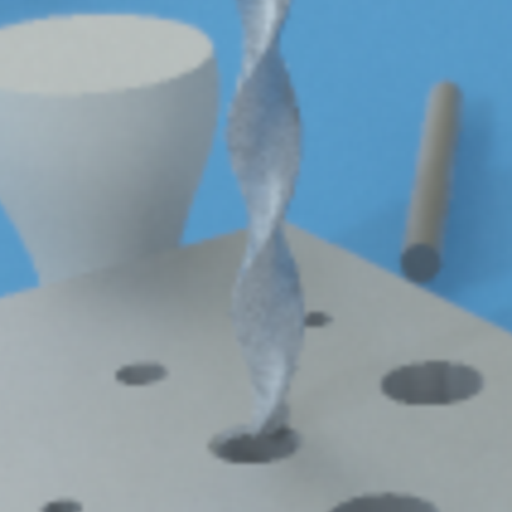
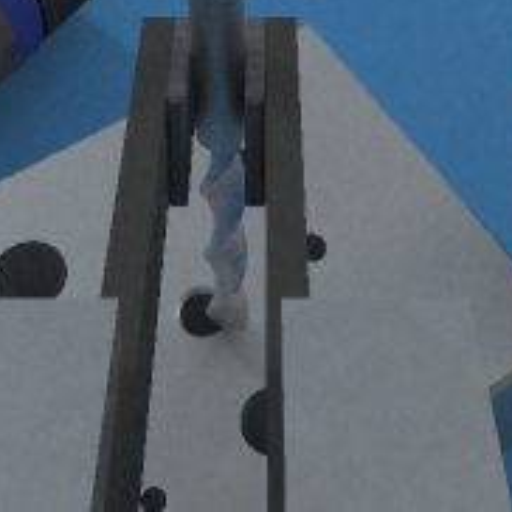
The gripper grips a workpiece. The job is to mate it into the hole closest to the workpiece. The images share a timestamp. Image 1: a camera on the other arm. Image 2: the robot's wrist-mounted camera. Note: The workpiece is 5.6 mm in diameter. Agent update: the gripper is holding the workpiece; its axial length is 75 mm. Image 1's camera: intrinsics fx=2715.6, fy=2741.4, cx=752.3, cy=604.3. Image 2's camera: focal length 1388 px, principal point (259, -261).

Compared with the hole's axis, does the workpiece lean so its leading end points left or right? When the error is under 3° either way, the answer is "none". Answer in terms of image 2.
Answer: none
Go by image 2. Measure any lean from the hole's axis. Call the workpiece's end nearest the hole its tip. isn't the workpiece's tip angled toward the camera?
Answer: no
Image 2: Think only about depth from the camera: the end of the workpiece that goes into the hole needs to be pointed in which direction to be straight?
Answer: Toward the camera
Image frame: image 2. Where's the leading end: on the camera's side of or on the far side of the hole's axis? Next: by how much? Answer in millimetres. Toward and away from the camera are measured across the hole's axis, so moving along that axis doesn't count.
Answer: camera's side, 1.3 mm
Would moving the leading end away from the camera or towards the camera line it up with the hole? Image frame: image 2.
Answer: away
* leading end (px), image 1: (270, 422)
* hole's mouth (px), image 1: (255, 443)
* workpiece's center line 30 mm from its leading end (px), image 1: (261, 43)
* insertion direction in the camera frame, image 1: [-0.01, 0.87, 0.49]
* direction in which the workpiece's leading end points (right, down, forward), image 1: [-0.07, 0.87, 0.48]
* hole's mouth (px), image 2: (203, 311)
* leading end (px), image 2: (227, 318)
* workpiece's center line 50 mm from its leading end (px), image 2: (219, 82)
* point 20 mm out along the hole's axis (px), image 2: (199, 220)
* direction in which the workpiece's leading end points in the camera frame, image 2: [0.00, 0.76, 0.65]
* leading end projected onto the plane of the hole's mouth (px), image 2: (227, 319)
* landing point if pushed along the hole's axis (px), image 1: (270, 424)
